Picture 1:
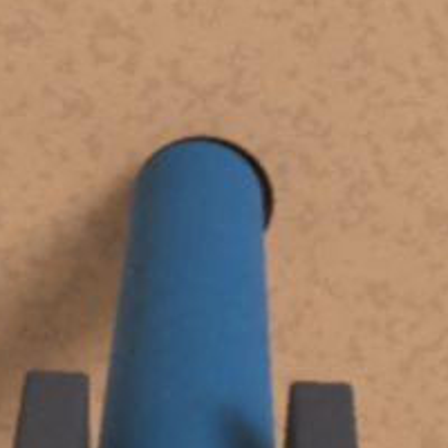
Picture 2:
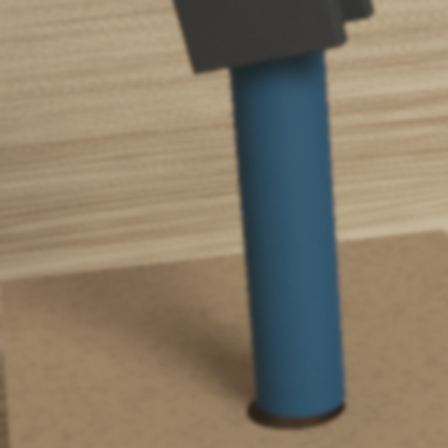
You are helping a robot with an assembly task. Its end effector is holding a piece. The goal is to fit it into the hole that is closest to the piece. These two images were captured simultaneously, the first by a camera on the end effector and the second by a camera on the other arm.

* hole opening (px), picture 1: (202, 202)
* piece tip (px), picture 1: (196, 201)
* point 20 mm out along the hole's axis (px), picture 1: (199, 304)
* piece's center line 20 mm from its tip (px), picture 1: (192, 305)
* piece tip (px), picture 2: (301, 397)
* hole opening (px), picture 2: (296, 408)
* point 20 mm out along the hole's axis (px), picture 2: (285, 264)
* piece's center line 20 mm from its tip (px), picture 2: (290, 253)
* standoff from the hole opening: 0.0013 m
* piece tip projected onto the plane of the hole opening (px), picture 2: (301, 406)
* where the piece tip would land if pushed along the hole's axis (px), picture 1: (197, 195)

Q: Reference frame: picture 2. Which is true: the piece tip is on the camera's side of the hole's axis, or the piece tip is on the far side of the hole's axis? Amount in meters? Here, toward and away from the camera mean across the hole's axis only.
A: 0.0003 m to the far side

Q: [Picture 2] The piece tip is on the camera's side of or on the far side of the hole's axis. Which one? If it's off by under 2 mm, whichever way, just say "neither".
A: neither

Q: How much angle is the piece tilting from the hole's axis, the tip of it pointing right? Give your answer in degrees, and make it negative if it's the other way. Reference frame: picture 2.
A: 0

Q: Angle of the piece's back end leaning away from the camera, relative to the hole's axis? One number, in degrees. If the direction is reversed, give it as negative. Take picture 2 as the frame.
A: 0
